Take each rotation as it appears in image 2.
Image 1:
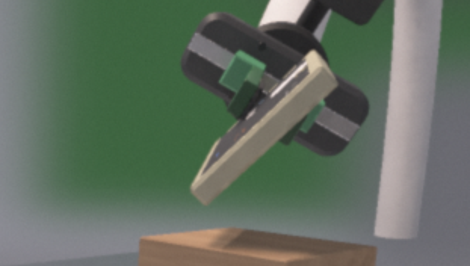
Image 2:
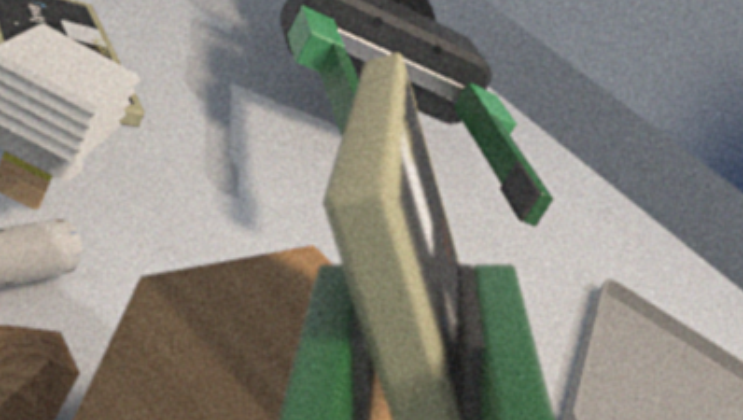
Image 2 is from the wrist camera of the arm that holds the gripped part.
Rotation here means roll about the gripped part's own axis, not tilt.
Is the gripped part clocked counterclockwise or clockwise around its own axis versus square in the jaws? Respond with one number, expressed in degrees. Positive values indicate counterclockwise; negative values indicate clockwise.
15

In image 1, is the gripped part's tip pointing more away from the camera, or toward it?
toward
